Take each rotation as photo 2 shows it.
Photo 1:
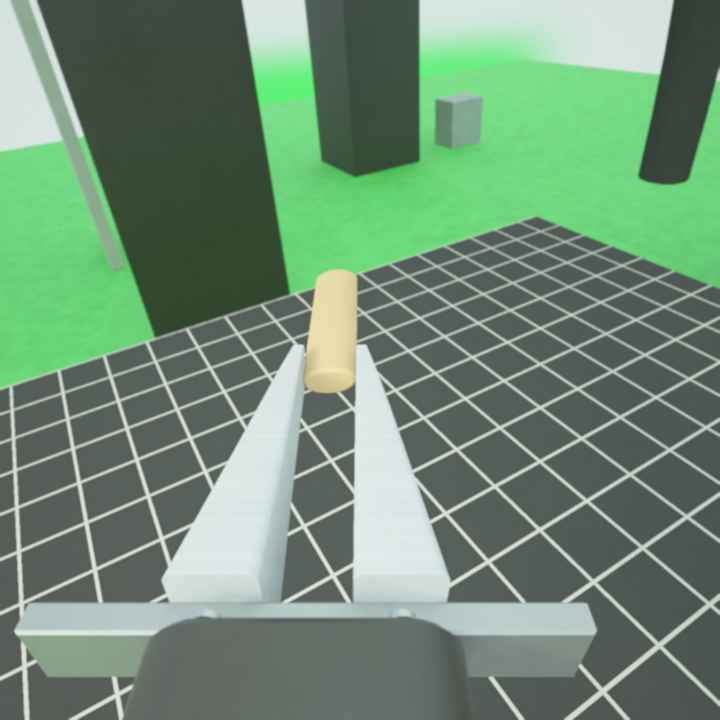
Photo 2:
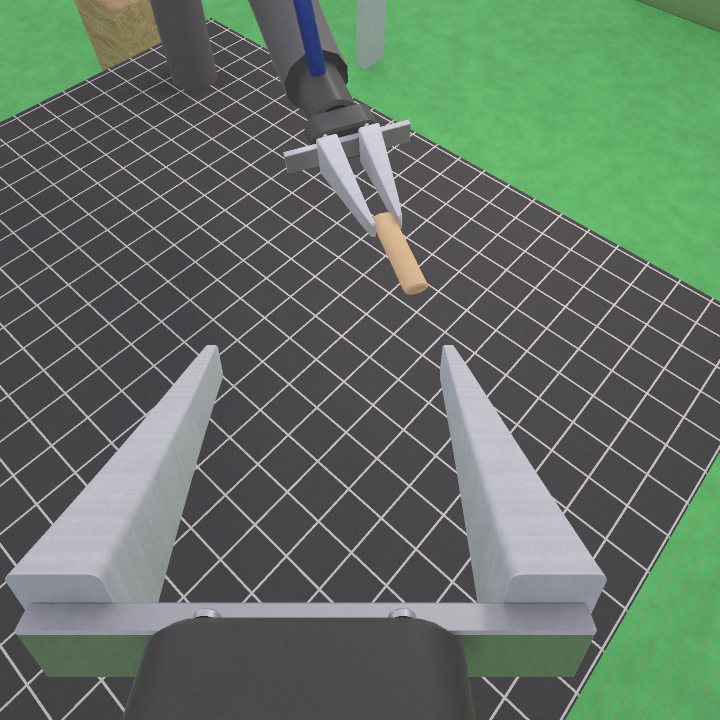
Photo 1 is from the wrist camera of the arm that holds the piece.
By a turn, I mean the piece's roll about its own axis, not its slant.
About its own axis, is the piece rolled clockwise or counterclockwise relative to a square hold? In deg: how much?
6.1° clockwise
